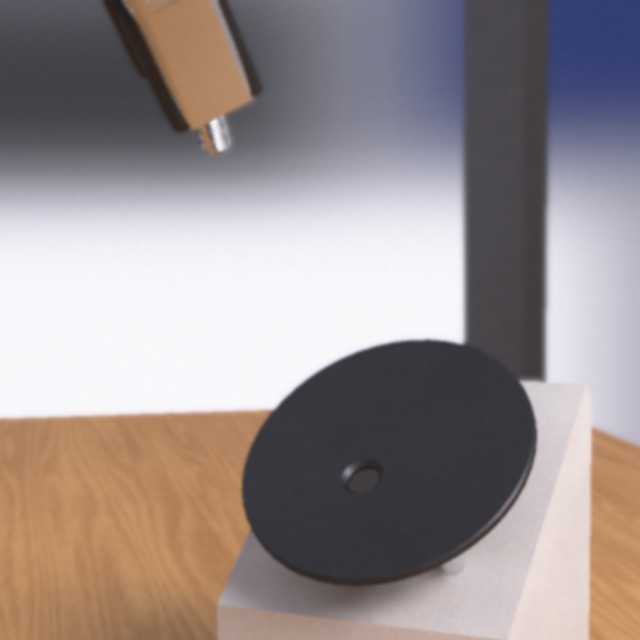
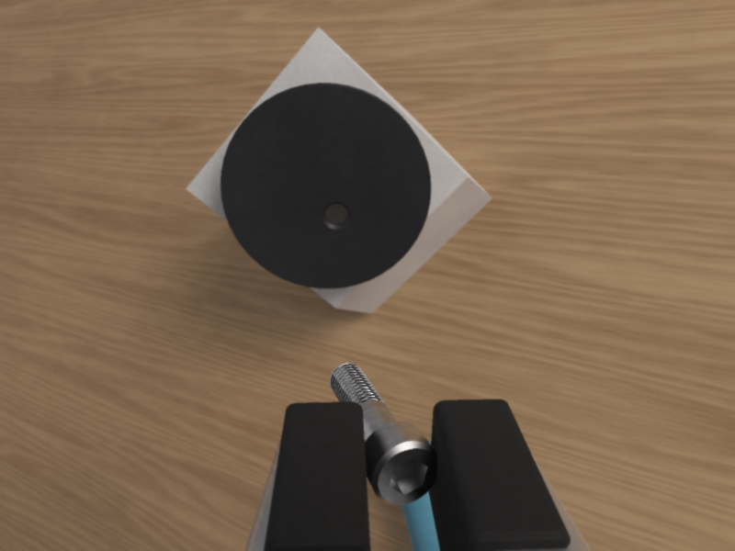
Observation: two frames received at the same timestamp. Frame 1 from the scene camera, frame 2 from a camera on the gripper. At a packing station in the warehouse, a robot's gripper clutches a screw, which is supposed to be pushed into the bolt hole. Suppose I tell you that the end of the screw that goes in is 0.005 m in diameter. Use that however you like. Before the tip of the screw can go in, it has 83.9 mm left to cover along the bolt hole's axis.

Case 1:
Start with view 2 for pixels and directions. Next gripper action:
Tilt the screw's rear end 16 deg left and 7 deg farther from the camera, pivoting on its leading end. Move the screw 2.1 mm left and 2.8 mm farther from the camera. Then guide it straight in.
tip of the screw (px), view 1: (216, 142)
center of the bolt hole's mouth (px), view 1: (362, 476)
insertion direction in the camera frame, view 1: [0.30, 0.65, 0.69]
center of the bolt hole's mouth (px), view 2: (336, 215)
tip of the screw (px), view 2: (345, 377)
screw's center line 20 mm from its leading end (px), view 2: (397, 459)
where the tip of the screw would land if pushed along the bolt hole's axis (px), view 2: (344, 205)
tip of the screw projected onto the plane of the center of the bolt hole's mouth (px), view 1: (379, 476)
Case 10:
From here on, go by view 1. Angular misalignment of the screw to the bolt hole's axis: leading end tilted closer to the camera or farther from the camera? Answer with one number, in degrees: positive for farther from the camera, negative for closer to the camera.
+16
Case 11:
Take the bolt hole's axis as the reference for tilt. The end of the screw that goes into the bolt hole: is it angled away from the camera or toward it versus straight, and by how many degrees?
Away from the camera, 16°
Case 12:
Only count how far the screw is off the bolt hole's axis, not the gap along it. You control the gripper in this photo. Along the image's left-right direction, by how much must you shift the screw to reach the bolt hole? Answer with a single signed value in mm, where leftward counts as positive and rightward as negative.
+2.9 mm
